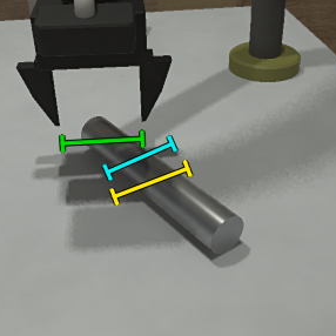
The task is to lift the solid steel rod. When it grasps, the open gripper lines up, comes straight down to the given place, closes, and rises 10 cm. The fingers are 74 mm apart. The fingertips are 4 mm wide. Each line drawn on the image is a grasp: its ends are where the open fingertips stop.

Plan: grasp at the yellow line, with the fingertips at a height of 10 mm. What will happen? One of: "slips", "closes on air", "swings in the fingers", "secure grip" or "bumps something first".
secure grip
